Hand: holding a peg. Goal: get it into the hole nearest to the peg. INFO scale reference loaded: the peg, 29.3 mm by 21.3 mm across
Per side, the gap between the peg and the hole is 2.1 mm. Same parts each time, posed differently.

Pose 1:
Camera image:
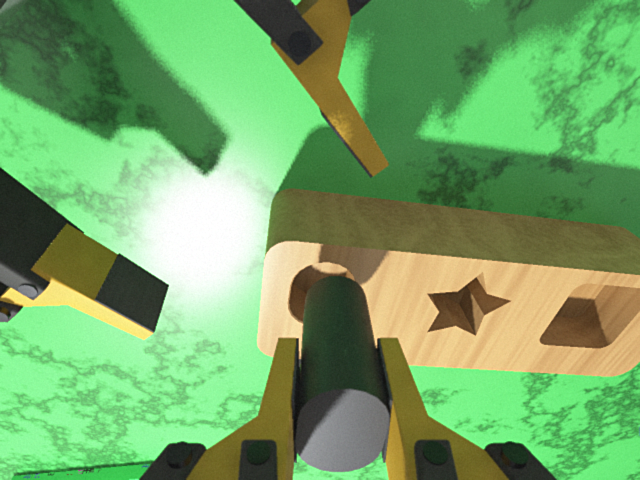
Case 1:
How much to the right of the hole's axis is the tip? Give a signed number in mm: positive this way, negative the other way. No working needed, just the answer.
4.0
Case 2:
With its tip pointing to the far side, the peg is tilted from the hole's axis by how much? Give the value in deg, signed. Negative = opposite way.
8
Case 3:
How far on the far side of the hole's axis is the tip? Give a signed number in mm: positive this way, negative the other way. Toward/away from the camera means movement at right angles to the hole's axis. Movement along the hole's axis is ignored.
-6.8
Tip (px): (334, 311)
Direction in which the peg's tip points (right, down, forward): [0.00, -0.43, 0.90]

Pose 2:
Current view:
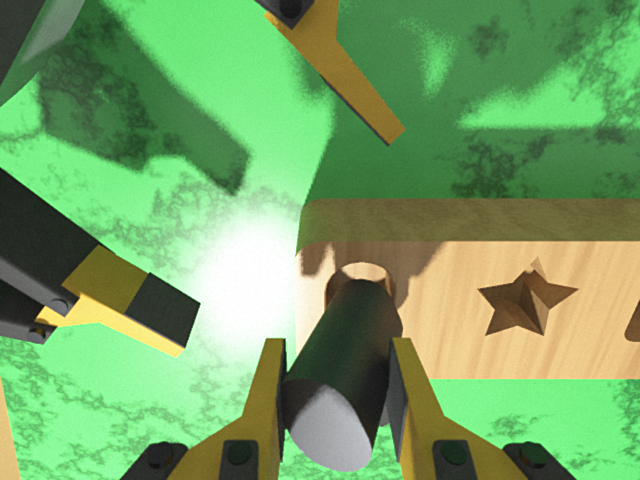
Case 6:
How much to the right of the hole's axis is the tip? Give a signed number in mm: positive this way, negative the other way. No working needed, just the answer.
2.2
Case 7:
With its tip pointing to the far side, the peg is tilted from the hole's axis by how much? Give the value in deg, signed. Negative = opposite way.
6
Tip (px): (368, 315)
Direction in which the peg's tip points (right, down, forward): [0.34, -0.39, 0.86]

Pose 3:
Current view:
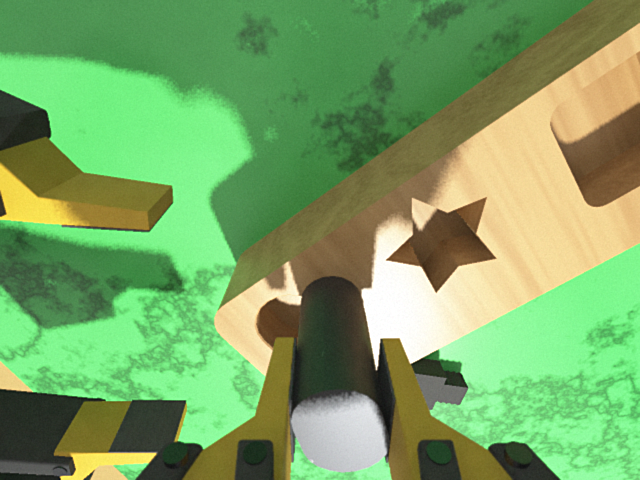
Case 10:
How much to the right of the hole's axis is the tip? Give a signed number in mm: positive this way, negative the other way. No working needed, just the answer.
13.1
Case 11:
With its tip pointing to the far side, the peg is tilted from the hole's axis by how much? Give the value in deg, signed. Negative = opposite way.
0
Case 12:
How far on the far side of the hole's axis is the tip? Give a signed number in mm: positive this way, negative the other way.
-10.8
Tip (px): (334, 311)
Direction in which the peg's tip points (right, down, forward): [0.00, -0.43, 0.90]

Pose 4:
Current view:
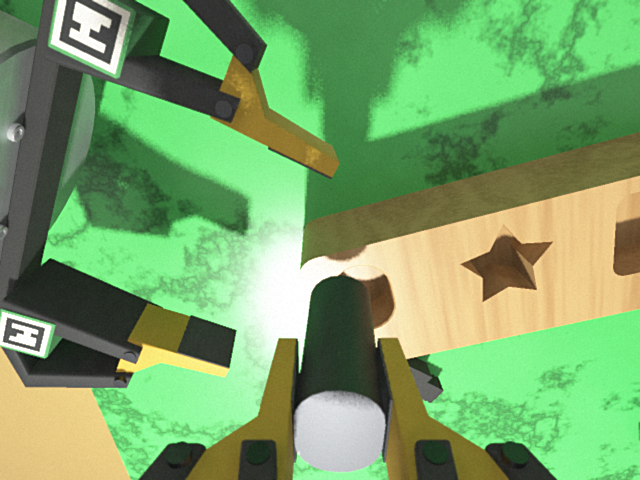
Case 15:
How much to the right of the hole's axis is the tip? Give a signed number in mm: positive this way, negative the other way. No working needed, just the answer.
-9.7
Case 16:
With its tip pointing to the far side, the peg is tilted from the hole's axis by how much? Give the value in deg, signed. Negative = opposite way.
0
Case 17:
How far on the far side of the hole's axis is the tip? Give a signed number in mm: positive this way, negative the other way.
-15.1
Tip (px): (339, 310)
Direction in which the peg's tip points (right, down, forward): [0.05, -0.45, 0.89]

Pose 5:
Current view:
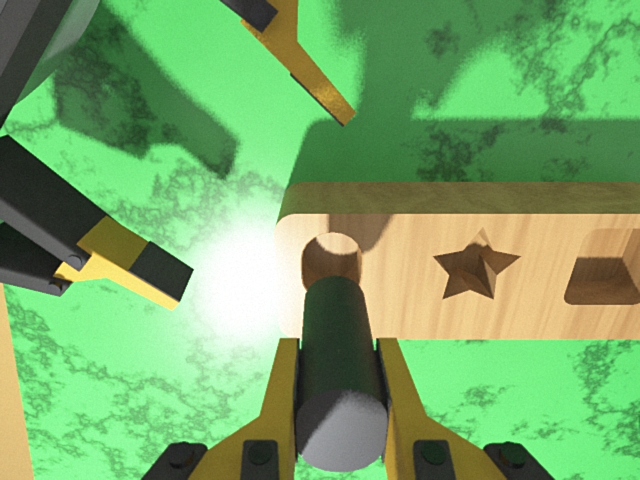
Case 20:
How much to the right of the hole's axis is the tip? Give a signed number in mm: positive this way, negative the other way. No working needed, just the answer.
0.0
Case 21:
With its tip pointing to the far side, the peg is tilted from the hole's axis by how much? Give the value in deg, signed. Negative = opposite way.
0
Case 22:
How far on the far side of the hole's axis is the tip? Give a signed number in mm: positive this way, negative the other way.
0.0
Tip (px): (334, 311)
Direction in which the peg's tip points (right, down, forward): [0.00, -0.43, 0.90]

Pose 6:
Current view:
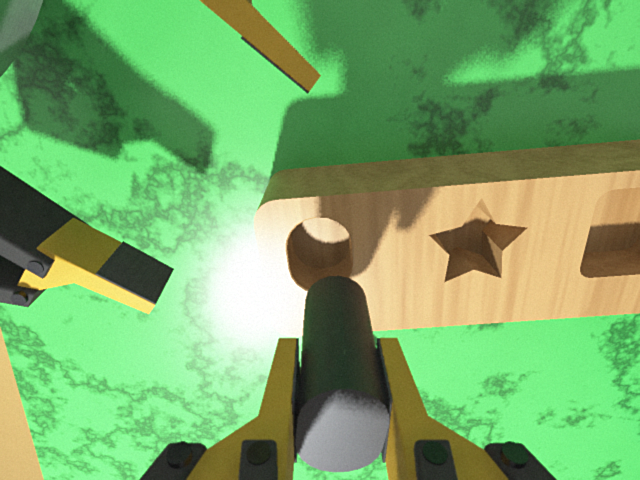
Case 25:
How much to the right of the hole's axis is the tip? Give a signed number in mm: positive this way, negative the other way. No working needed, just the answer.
4.6
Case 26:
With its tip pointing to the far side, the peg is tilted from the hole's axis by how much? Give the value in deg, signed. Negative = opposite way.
0
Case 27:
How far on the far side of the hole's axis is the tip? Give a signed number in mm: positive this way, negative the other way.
10.3
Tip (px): (334, 311)
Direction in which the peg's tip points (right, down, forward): [0.00, -0.43, 0.90]

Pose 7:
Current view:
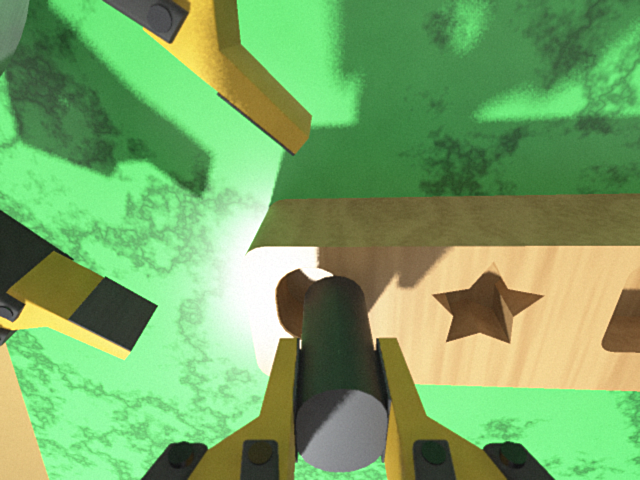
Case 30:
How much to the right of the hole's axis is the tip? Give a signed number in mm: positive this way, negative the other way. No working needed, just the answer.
8.3
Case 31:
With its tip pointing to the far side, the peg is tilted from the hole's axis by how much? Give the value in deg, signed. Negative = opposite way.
3
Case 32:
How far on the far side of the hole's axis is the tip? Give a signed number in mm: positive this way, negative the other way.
-2.0
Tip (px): (334, 311)
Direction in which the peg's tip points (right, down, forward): [0.00, -0.43, 0.90]
